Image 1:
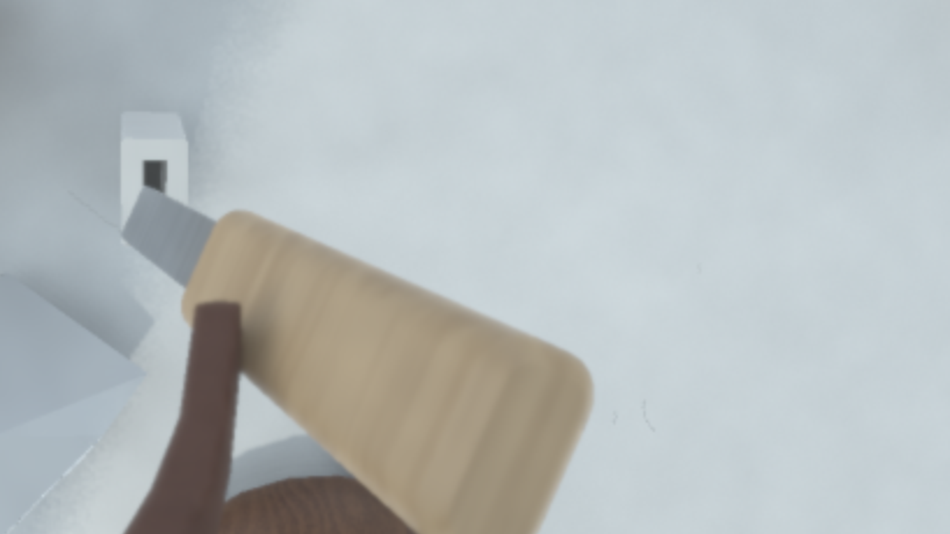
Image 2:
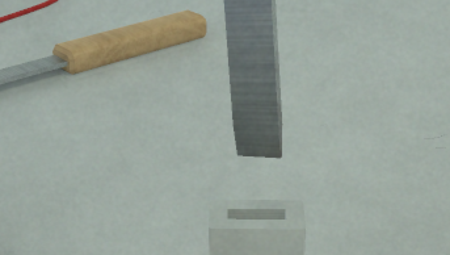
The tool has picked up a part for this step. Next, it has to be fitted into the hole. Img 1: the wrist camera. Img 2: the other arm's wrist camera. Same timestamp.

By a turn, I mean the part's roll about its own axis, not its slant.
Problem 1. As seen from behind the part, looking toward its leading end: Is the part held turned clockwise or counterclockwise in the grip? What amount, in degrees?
24 degrees clockwise
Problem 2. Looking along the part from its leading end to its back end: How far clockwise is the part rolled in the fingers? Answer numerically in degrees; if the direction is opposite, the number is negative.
-24
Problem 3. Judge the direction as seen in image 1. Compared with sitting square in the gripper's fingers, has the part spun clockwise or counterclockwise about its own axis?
clockwise
